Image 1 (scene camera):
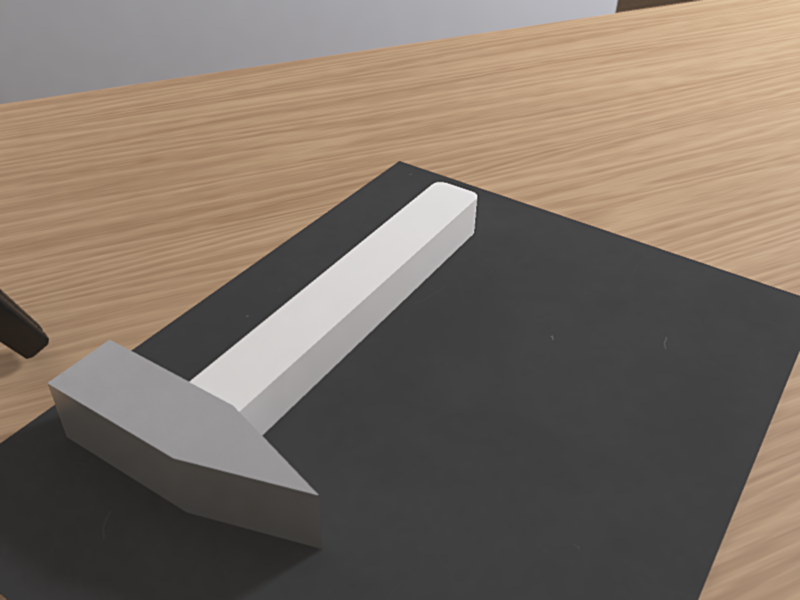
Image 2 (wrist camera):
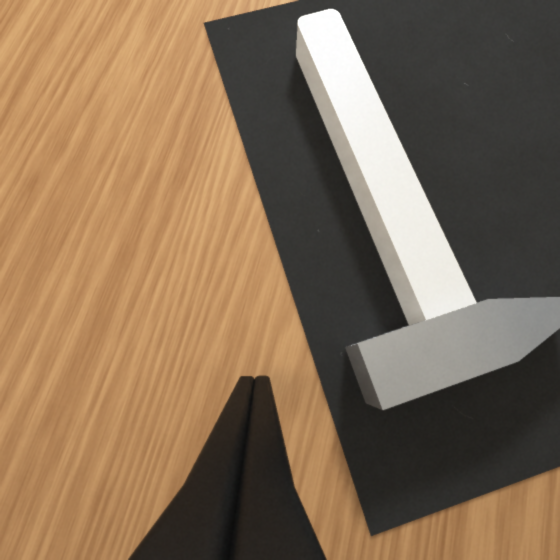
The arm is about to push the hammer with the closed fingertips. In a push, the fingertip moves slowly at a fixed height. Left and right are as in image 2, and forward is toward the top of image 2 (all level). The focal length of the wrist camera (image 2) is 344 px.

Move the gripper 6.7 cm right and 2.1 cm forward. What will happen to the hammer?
It slides along with almost no turn.

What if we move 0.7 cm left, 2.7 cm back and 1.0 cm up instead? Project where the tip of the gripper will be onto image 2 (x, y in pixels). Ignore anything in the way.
(234, 460)

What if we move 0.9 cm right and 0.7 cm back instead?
(276, 403)
